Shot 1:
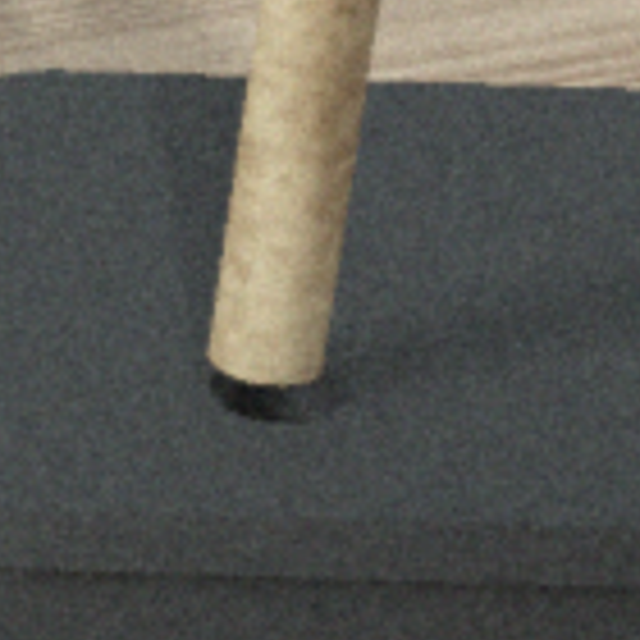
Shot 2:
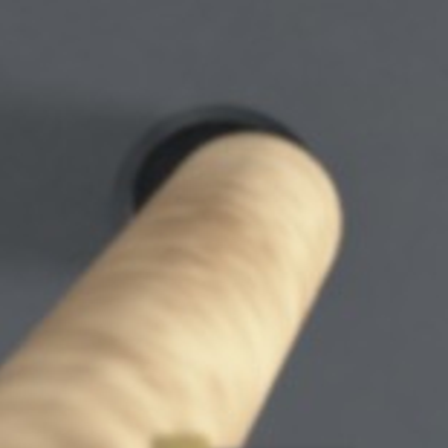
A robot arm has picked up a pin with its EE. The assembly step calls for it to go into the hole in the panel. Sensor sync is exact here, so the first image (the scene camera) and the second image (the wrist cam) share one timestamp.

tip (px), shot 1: (265, 359)
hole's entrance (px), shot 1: (279, 388)
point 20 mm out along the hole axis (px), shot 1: (292, 139)
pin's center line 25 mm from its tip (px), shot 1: (315, 35)
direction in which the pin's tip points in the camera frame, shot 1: [-0.14, 0.90, 0.42]
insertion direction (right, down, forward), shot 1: [-0.04, 0.87, 0.49]
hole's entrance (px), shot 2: (218, 212)
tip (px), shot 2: (250, 223)
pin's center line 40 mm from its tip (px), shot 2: (106, 436)
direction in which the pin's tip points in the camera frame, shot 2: [0.22, -0.28, 0.94]
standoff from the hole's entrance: 2.8 mm
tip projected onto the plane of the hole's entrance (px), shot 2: (250, 212)
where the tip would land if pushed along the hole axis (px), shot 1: (263, 393)
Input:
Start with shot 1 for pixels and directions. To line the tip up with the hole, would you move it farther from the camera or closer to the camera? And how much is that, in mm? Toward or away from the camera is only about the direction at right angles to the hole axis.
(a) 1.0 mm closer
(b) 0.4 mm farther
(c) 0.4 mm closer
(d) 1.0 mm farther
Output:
d
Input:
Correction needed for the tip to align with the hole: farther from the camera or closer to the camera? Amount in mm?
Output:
farther, 1.0 mm
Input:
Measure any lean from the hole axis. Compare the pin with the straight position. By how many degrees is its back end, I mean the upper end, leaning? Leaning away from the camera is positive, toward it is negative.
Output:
+4°
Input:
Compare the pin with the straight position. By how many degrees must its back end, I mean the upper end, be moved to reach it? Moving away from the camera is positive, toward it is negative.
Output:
-4°
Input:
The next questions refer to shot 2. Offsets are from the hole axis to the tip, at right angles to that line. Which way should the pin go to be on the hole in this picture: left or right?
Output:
left
